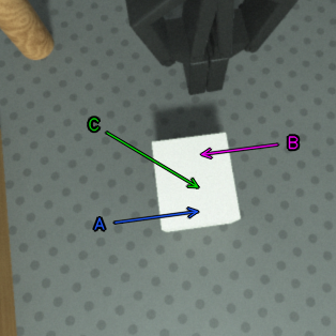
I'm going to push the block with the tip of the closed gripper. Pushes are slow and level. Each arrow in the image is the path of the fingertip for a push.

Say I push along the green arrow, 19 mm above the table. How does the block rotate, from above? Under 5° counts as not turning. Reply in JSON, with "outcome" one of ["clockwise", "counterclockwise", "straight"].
{"outcome": "clockwise"}
